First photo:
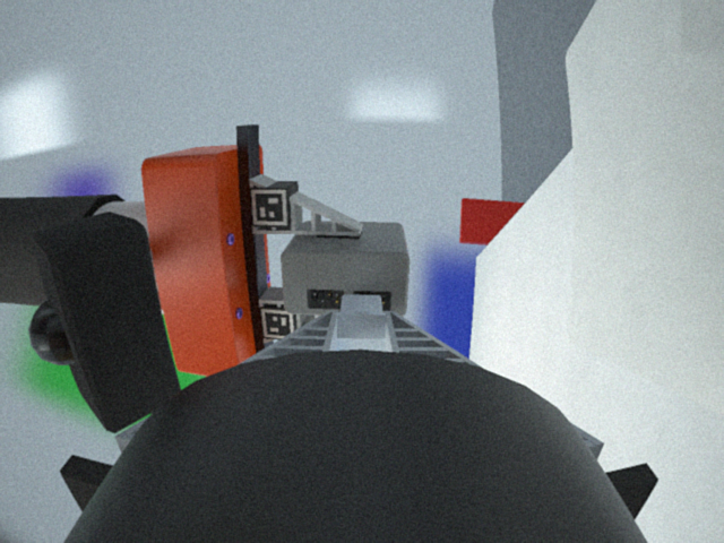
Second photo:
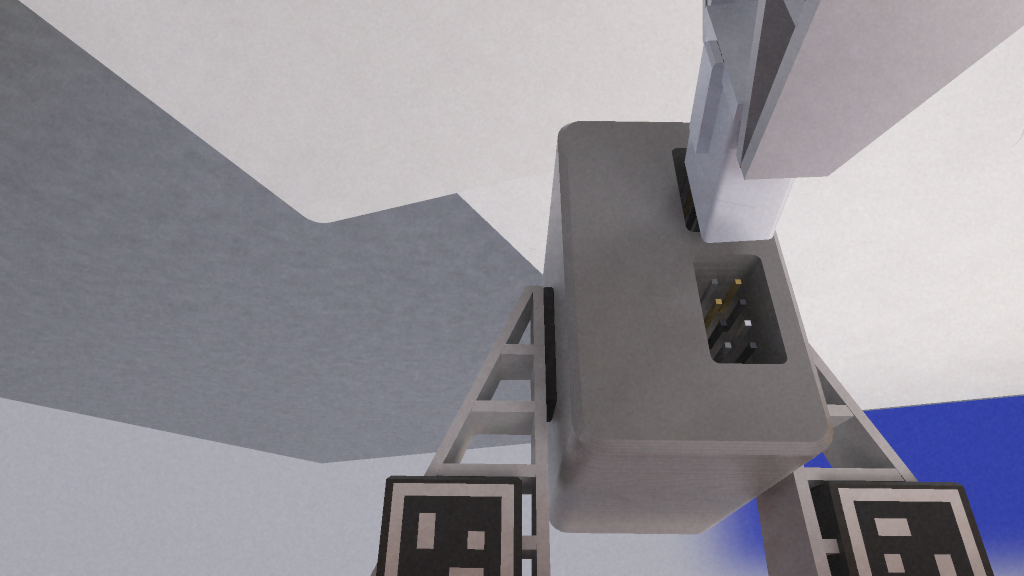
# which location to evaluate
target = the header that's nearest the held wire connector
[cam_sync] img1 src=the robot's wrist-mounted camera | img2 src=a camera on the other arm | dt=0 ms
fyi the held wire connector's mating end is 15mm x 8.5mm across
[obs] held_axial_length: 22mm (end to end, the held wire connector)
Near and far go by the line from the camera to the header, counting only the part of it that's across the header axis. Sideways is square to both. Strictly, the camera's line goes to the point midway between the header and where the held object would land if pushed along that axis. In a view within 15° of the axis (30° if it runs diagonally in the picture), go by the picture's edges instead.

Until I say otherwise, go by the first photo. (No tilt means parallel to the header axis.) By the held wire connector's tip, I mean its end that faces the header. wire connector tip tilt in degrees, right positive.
-1.9

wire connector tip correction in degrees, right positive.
1.9

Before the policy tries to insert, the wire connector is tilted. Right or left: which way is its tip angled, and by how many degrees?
Left, 1.9 degrees

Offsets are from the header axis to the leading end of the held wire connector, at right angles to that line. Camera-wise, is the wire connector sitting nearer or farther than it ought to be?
farther

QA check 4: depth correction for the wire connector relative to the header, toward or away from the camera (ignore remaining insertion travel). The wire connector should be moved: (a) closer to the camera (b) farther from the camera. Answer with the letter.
a

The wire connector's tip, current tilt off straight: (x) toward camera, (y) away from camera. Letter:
y

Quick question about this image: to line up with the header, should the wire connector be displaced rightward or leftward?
It should be displaced rightward.

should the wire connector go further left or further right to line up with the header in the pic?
further right
